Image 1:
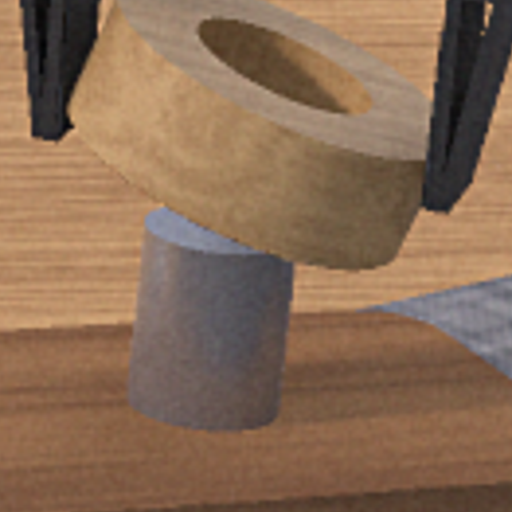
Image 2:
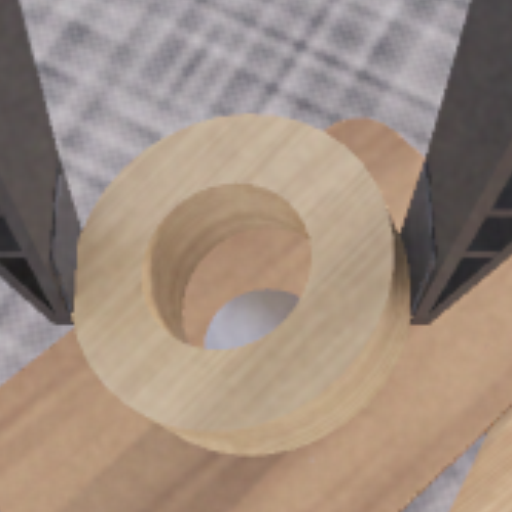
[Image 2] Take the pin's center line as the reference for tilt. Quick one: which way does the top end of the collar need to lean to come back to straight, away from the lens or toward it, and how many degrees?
Away from the lens, 3.5°

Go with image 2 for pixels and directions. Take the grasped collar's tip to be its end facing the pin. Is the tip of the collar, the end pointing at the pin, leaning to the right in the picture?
Yes

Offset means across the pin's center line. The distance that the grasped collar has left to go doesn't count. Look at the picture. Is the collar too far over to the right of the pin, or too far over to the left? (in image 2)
left

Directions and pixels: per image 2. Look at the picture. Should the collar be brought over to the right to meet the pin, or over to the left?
right

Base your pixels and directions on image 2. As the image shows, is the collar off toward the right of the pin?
No

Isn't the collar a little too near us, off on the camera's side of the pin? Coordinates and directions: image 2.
No

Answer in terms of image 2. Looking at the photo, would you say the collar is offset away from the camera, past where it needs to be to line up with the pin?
Yes

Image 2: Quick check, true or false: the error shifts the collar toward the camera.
False
